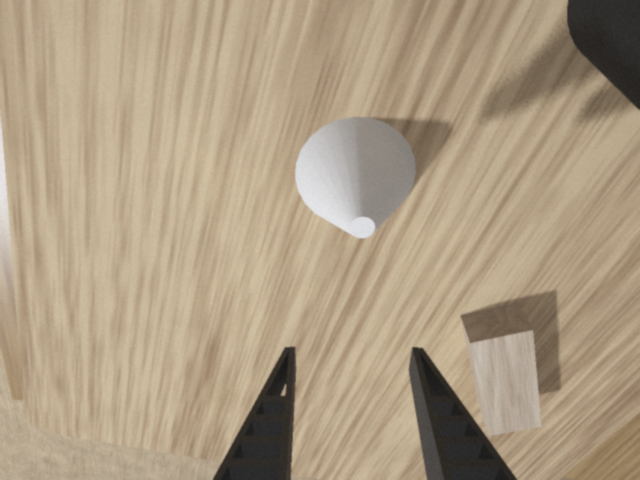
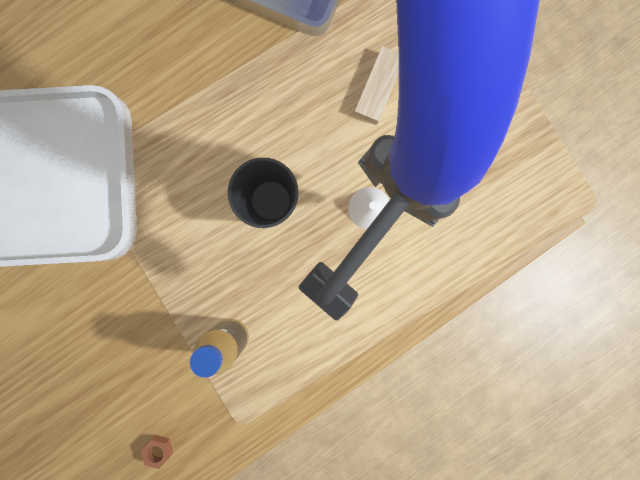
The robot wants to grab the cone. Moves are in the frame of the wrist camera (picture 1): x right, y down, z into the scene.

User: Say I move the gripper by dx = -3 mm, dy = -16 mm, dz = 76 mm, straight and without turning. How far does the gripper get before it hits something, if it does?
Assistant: All the way

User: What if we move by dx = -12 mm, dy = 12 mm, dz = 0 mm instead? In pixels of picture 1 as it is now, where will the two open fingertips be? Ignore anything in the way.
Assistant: (255, 398) and (369, 399)

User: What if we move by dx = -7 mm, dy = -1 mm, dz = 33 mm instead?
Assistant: (282, 333) and (375, 333)

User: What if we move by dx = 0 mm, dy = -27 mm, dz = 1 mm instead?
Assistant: (296, 269) and (409, 270)

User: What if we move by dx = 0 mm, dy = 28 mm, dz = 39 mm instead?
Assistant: (301, 403) and (390, 403)

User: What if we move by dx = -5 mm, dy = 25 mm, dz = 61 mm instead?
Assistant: (291, 379) and (370, 379)

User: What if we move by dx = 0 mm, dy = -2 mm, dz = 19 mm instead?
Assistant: (298, 337) and (399, 337)

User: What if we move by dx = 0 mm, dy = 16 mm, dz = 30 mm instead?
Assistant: (300, 380) and (394, 380)
